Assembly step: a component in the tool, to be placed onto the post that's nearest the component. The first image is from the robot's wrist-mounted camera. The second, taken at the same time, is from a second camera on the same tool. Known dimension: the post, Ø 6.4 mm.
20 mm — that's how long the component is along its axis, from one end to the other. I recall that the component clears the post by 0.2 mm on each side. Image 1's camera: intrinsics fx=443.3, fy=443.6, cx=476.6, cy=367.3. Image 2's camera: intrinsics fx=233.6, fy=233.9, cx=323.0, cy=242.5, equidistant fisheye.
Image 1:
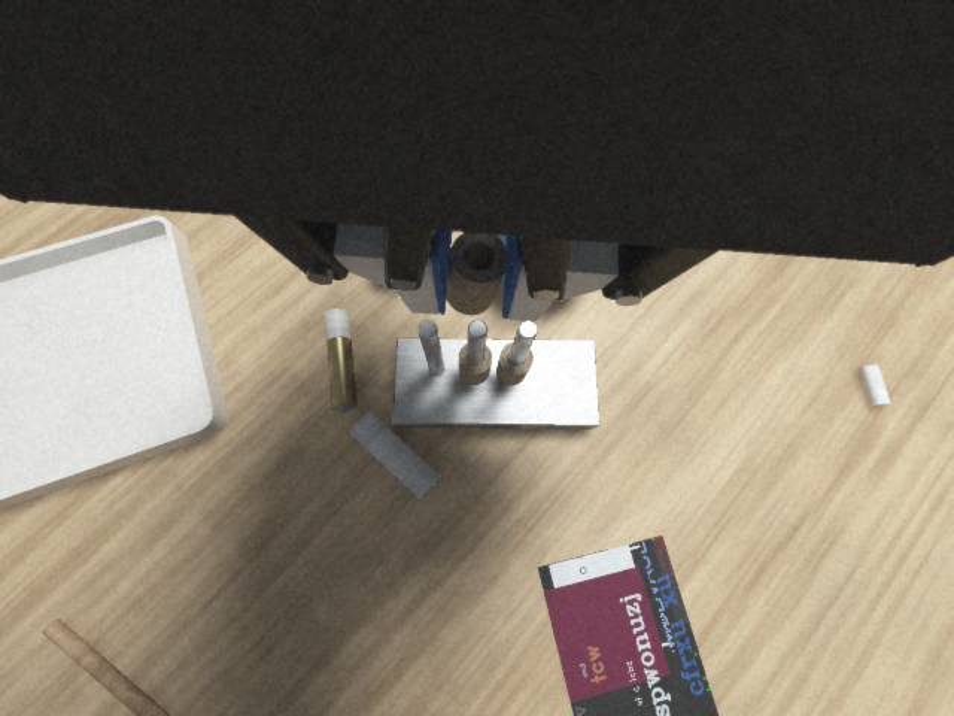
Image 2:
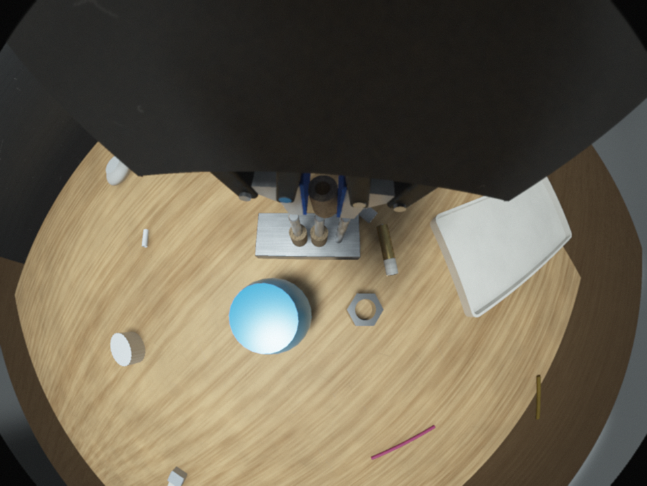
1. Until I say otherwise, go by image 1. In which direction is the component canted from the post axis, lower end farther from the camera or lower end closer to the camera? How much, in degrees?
0°
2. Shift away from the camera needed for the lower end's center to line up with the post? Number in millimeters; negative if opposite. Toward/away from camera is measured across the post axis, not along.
-2.3
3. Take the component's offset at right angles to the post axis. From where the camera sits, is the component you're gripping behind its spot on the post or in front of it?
Behind
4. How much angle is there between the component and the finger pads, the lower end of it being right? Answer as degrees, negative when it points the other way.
-6
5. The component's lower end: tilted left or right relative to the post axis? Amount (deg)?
Left, 6°
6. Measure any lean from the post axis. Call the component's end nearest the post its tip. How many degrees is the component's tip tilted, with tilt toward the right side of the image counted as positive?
-6°
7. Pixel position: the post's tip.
(477, 328)
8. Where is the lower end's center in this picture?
(469, 292)
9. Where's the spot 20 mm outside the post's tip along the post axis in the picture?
(479, 303)
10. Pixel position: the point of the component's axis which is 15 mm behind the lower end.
(476, 266)
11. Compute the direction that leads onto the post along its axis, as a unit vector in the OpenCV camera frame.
[-0.03, 0.25, 0.97]
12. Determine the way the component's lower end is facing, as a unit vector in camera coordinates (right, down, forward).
[-0.13, 0.25, 0.96]
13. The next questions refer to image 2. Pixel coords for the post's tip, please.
(319, 216)
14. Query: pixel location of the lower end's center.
(325, 206)
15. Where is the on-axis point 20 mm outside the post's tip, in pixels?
(320, 202)
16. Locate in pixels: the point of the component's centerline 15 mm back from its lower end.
(323, 193)
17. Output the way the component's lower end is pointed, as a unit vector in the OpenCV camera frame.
[0.07, 0.25, 0.96]
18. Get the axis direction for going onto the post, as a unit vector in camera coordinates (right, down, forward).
[-0.03, 0.25, 0.97]
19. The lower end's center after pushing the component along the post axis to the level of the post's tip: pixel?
(324, 220)
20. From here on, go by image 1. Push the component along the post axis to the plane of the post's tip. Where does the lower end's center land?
(469, 321)
